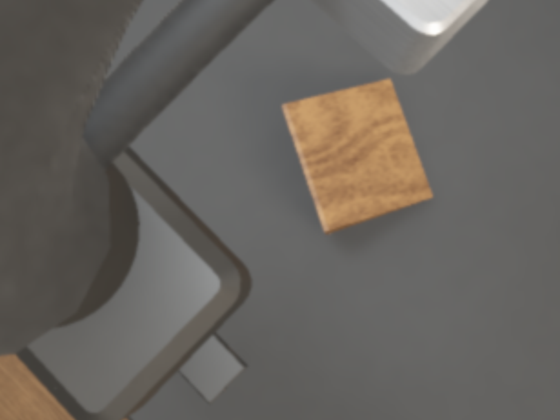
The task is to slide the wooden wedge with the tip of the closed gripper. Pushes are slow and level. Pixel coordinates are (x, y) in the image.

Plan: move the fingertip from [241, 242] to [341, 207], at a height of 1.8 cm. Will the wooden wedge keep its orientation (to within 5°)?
No
